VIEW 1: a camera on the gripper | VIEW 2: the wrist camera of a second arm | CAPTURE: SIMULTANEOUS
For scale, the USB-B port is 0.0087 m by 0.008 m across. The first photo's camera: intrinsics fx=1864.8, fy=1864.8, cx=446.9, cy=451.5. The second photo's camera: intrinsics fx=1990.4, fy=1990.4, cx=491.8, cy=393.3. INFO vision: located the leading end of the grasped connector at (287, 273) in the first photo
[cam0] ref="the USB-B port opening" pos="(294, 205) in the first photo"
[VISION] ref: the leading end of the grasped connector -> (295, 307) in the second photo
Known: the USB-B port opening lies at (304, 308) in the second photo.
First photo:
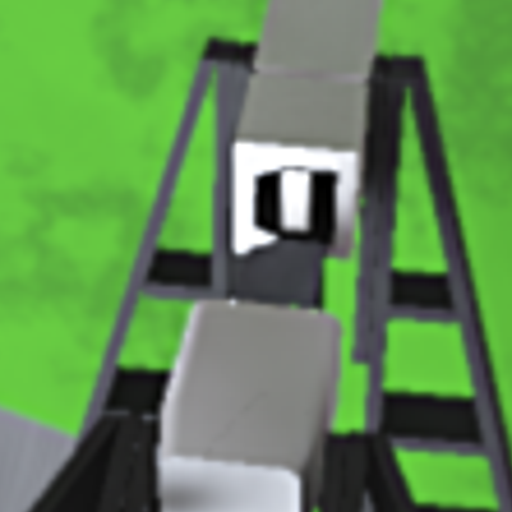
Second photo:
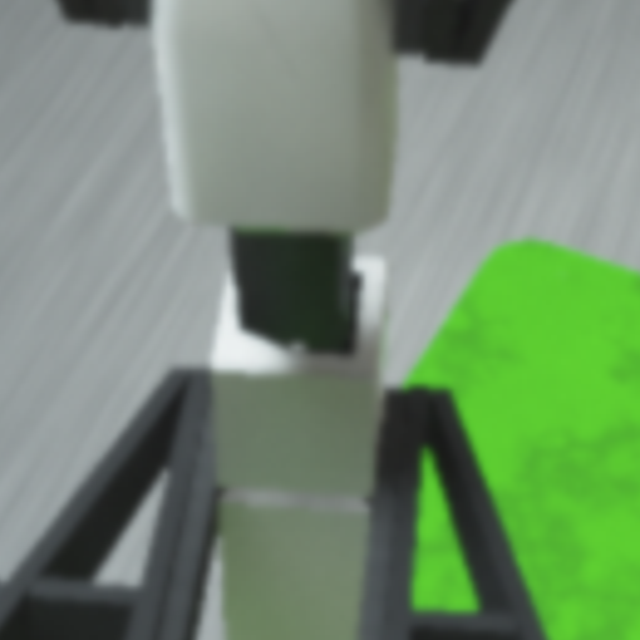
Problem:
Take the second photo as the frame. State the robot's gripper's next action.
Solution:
Tilt the grasped connector's tail end 2° right, pivoting on its tip. Shift the grasped connector 0.6 mm right and 4.5 mm away from the camera. Then push it straight in.
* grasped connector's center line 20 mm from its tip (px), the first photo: (253, 409)
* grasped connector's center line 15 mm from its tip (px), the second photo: (286, 136)
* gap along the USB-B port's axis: 4.6 mm
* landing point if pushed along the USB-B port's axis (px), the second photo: (295, 354)
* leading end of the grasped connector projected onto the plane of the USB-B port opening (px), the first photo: (292, 245)
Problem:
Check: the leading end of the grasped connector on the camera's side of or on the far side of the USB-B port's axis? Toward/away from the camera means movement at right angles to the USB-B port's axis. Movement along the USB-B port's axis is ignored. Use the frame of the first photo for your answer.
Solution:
far side
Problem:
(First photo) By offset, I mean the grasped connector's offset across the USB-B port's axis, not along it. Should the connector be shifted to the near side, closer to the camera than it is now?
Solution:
Yes
